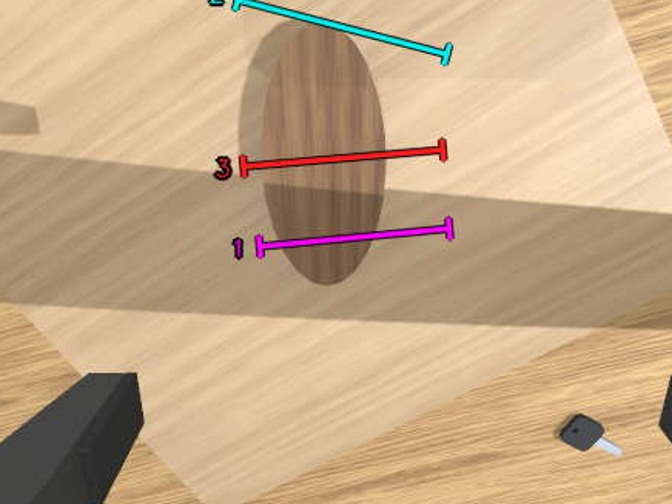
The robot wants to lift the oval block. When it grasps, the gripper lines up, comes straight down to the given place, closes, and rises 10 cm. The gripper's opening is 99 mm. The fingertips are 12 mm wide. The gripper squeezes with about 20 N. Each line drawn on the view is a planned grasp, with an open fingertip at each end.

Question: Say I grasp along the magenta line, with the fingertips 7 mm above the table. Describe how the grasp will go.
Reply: It's held firmly, and lifts cleanly.
